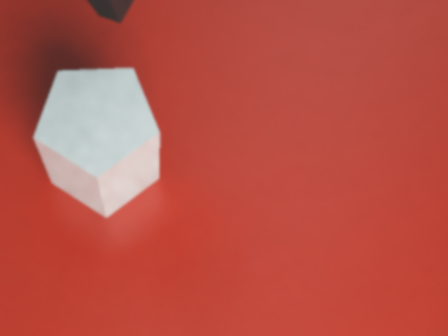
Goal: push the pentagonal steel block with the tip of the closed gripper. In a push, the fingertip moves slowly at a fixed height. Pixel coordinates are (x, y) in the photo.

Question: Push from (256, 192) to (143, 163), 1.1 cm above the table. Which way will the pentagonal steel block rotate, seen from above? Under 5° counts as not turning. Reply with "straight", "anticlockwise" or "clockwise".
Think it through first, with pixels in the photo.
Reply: In the photo, it goes mostly left.
The center of mass is at (101, 142). Projected to the push's height, it's at (103, 152).
The push's line passes through the center of mass.
Pushing left, through the center of mass, slides it with almost no turn.
Answer: straight
